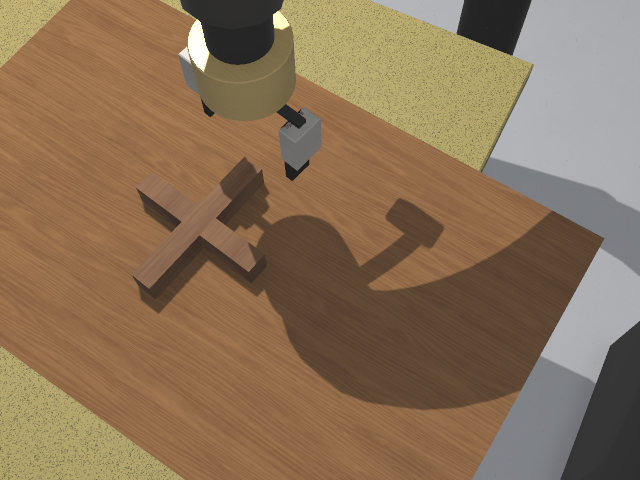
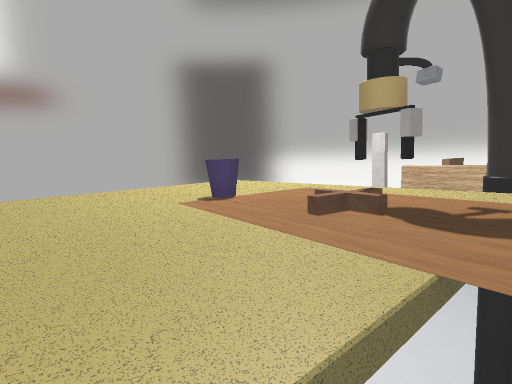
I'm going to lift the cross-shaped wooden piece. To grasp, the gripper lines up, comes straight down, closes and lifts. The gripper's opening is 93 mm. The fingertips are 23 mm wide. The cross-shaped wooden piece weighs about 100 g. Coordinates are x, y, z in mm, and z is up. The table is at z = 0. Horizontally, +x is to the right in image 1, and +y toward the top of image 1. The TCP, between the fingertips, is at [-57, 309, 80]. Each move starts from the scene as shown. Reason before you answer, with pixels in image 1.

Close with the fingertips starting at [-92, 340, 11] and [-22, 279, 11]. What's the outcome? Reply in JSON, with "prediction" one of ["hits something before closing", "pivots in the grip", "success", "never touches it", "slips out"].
Open fingertips: [228, 150] and [297, 205]
Their height above the table: 11 mm
Way in: clear.
The fingers overlap it by 17 mm from their tips.
Width at the pads: 21 mm
Once gripped, the pads press on it head-on.
Weight: about 100 g
Center of mass: [201, 226], 74 mm horizontally from the middle of where it's gripped
The pads can hold that.
Answer: {"prediction": "success"}

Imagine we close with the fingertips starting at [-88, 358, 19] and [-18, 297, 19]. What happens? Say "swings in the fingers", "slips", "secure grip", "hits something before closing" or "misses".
Open fingertips: [232, 131] and [301, 184]
Their height above the table: 19 mm
Way in: clear.
Between the pads: nothing. They close 4 mm to the side of it.
Answer: misses
